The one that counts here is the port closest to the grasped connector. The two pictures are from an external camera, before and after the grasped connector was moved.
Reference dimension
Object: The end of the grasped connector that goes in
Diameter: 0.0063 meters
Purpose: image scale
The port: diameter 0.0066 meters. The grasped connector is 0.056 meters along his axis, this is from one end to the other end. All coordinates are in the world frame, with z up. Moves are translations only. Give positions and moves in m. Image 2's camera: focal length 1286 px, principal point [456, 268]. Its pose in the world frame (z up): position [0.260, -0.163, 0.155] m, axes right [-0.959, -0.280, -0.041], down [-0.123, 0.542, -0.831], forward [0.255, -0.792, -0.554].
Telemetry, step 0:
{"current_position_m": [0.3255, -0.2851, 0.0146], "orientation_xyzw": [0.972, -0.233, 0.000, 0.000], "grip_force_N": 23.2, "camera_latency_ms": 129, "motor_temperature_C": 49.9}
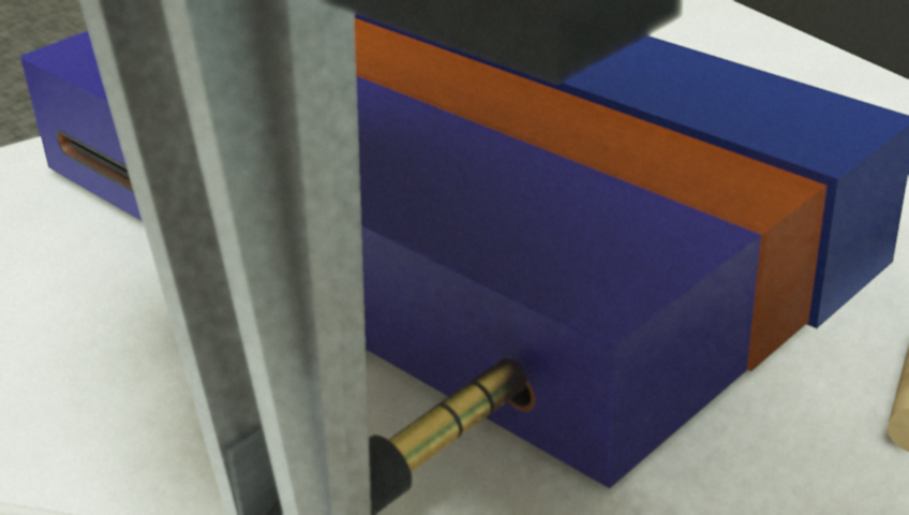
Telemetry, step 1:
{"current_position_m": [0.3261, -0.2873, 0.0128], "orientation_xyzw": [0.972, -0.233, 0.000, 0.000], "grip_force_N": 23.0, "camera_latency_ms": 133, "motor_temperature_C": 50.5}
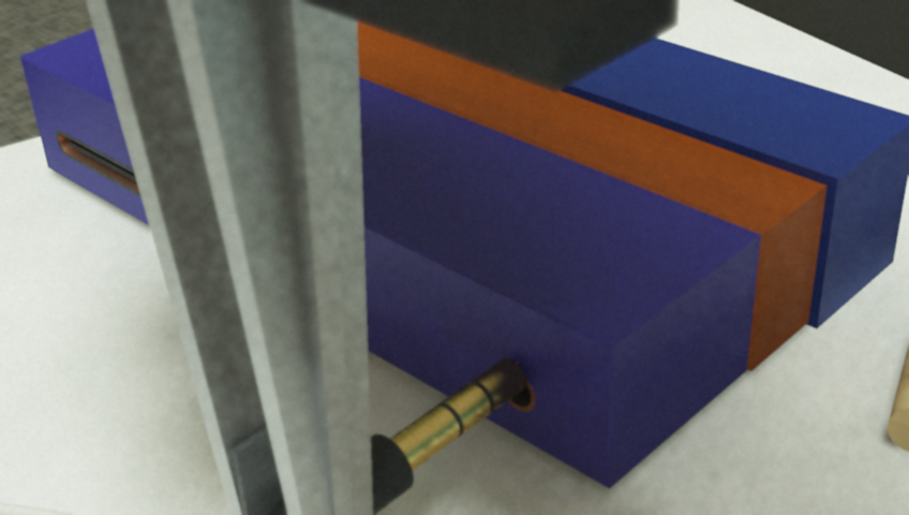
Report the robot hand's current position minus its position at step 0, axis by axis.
[0.0006, -0.0022, -0.0018]

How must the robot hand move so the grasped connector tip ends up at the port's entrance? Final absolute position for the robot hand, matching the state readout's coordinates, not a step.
[0.3261, -0.2877, 0.0085]
